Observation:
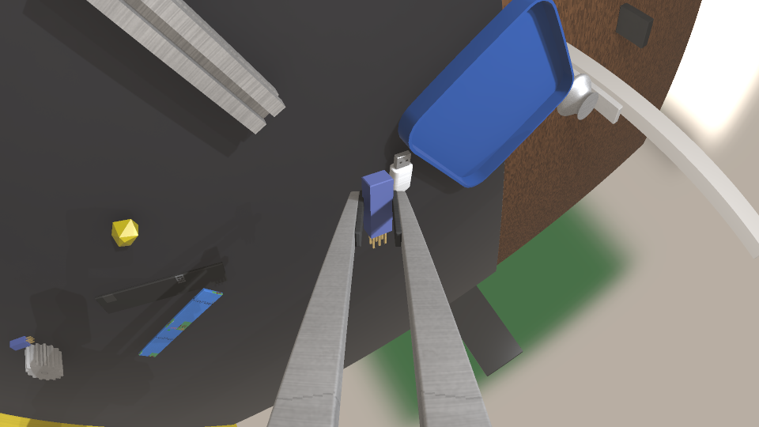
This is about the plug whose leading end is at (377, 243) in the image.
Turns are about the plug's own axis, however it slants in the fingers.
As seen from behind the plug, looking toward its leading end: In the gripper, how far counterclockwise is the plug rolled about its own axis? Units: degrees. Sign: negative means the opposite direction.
+28

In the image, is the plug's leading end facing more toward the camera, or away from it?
Away

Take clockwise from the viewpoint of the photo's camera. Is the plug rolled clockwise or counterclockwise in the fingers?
Counterclockwise
